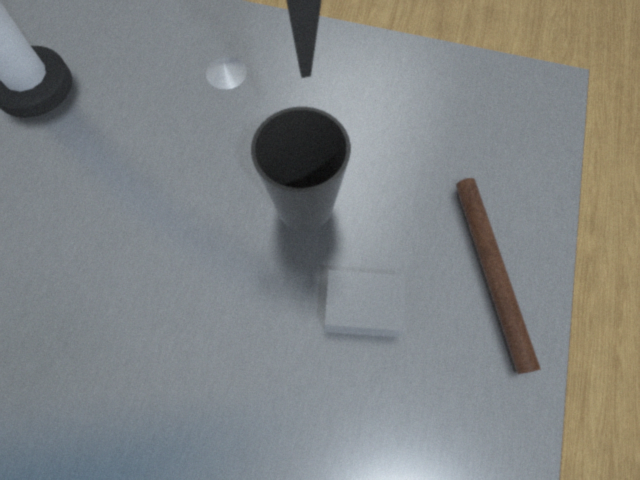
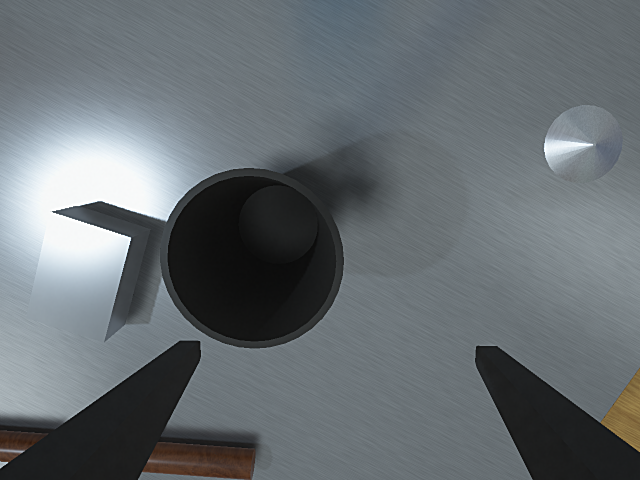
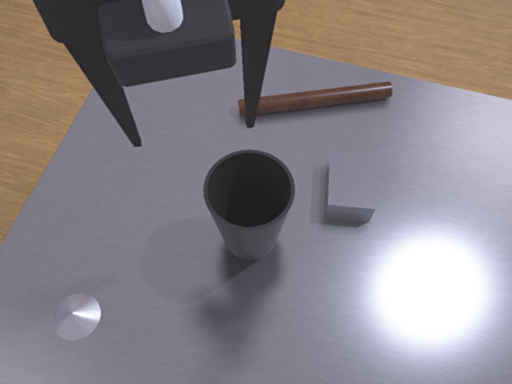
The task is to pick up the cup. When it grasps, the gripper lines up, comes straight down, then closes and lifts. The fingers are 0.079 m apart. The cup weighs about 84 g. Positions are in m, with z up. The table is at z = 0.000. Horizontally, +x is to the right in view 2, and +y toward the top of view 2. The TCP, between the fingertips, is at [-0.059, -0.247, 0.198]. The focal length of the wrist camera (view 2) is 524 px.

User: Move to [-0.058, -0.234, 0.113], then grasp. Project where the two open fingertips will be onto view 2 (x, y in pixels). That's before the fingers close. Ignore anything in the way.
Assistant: [252, 248] and [432, 250]

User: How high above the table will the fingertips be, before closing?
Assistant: 0.113 m

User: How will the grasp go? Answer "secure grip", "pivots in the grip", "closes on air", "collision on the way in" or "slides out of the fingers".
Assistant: closes on air

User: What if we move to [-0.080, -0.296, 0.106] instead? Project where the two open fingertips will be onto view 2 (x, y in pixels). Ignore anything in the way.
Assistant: [211, 371] and [375, 375]

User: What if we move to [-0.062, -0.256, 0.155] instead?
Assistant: [225, 327] and [437, 331]
